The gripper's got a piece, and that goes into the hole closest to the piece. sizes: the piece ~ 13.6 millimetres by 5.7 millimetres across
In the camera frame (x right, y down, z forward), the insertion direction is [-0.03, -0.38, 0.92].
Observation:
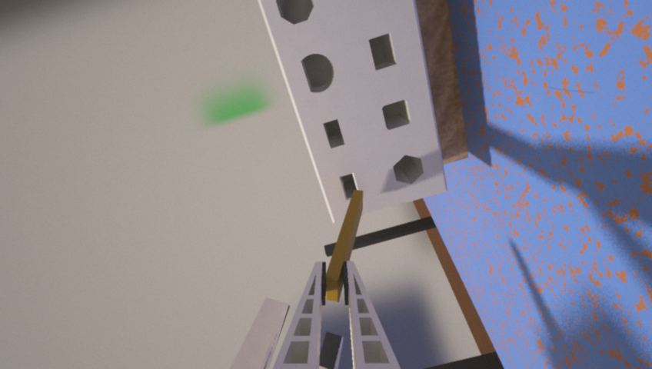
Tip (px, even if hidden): [358, 199]
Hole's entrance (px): [349, 186]
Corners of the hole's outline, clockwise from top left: [340, 177], [352, 173], [358, 195], [347, 199]
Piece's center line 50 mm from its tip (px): [342, 254]
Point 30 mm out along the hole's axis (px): [355, 208]
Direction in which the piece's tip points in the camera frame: [0.24, -0.49, 0.84]
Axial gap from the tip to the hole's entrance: 7.3 mm
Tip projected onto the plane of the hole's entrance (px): [357, 194]
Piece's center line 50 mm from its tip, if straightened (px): [371, 245]

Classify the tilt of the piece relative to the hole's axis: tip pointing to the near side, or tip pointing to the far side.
Near side

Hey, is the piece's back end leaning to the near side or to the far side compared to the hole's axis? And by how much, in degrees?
Far side, 3°

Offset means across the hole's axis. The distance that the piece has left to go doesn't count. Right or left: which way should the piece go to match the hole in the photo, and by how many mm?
Left, 3.1 mm

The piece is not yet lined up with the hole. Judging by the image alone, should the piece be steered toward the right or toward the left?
Toward the left

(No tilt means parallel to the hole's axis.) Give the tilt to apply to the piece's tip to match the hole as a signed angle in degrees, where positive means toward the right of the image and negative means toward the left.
-17°

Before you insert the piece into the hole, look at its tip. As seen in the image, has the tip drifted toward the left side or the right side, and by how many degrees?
The right side, 17 degrees

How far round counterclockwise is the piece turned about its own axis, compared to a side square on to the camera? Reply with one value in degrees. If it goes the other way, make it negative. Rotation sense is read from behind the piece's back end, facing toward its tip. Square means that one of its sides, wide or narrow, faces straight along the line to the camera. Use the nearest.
+13

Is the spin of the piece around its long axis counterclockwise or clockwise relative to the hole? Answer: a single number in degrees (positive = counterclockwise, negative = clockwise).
-16

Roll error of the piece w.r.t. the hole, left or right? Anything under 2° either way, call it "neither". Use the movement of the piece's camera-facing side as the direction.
Right

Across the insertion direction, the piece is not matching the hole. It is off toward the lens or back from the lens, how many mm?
Back from the lens, 6.3 mm.

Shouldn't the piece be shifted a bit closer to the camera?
Yes
